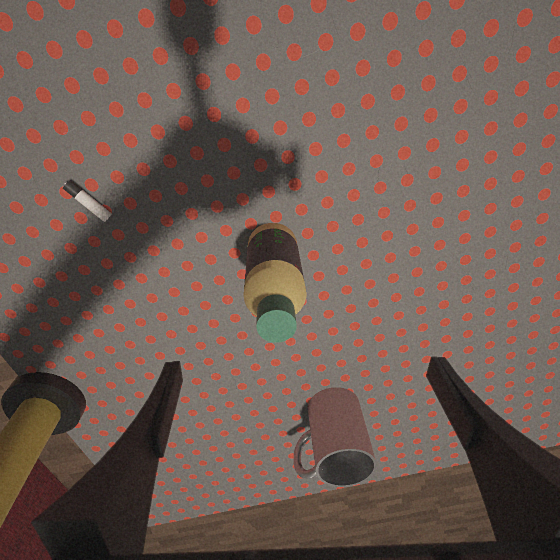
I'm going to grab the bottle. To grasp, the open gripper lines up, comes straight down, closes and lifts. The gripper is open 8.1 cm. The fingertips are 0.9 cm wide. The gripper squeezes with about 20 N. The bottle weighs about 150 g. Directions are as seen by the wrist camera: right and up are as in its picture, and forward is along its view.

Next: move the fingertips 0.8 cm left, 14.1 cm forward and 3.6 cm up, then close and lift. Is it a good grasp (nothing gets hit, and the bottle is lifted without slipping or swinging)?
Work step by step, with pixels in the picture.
Open fingertips: [223, 270] and [338, 269]
Their height above the table: 11.3 cm
Way in: clear.
Between the pads: nothing. They close 1.5 cm to the side of it.
Answer: No.

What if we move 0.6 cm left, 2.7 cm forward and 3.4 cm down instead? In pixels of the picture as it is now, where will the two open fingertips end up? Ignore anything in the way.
[184, 440] and [386, 435]

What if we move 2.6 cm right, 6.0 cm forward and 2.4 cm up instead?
[267, 289] and [432, 288]
